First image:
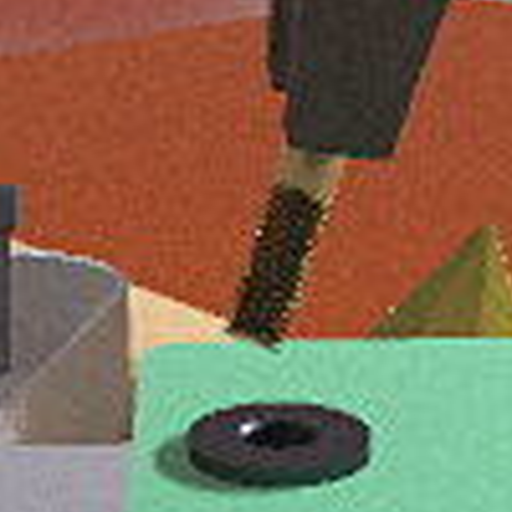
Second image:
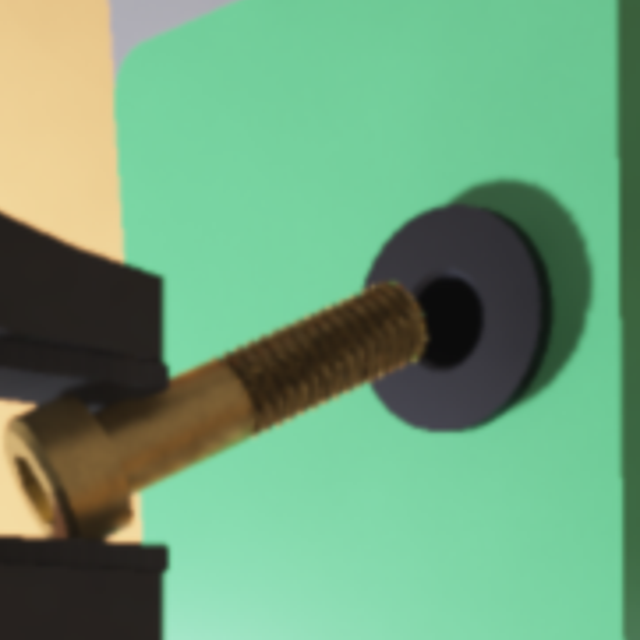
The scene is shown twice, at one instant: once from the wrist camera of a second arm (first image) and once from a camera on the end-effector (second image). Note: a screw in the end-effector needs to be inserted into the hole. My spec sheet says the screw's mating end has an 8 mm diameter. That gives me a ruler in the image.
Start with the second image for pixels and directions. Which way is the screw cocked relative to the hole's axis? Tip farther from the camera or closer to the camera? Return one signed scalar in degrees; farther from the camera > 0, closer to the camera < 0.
-17
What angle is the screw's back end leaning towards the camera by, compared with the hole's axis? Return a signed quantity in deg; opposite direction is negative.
-17
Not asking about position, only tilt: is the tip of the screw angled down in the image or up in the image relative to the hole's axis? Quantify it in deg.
25° up
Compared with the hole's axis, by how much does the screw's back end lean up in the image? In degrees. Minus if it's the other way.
-25
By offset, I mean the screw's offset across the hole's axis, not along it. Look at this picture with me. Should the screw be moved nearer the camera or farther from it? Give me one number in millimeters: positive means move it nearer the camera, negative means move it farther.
-3.5 mm
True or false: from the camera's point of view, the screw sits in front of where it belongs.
True
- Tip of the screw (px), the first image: (250, 342)
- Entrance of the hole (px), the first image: (279, 433)
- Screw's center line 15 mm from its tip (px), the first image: (290, 226)
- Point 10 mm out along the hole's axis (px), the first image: (278, 355)
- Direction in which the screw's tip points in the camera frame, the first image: [-0.33, 0.93, -0.16]
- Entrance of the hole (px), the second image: (442, 320)
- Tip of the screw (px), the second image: (400, 320)
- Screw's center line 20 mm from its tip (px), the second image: (221, 404)
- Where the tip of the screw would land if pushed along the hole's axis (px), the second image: (470, 326)
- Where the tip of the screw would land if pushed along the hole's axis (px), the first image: (251, 431)
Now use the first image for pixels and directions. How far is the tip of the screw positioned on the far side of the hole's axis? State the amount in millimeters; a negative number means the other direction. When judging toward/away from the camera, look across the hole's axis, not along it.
0.9
